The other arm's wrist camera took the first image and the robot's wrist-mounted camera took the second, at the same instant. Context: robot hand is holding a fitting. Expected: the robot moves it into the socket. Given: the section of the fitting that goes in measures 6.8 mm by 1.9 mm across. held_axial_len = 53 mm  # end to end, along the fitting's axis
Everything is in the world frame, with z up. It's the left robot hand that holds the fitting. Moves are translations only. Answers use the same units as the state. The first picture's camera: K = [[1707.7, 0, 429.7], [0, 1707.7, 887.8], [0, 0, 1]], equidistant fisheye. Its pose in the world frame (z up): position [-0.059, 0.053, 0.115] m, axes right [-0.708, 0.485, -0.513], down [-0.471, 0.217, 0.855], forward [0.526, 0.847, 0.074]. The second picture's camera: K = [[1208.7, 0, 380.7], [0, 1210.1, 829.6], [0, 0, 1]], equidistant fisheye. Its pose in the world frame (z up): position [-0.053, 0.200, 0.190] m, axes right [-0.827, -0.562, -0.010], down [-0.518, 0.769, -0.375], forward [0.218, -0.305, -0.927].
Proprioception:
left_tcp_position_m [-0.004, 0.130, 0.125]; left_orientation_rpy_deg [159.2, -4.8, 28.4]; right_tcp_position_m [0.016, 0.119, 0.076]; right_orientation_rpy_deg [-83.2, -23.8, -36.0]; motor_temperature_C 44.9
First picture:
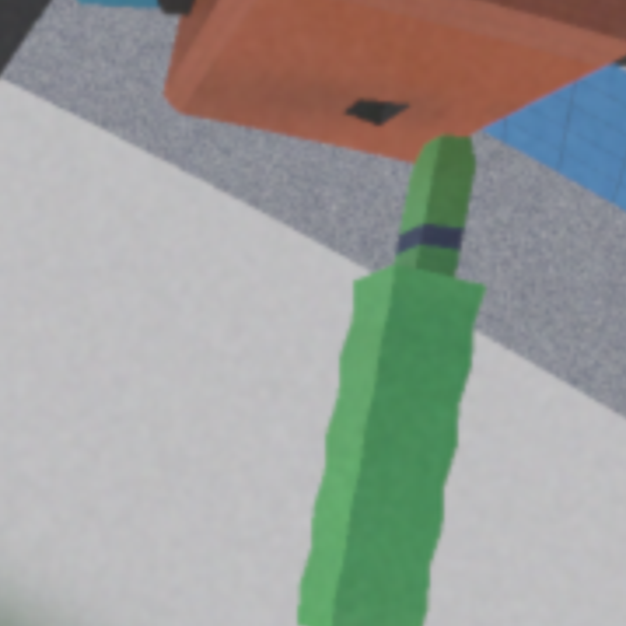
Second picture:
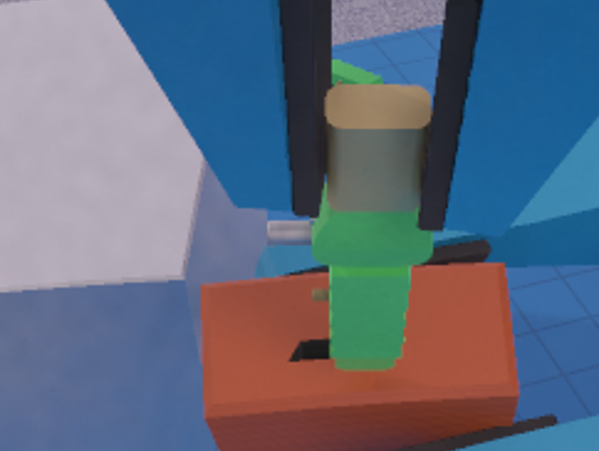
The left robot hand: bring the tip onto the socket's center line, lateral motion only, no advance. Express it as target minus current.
[0.006, 0.001, 0.001]
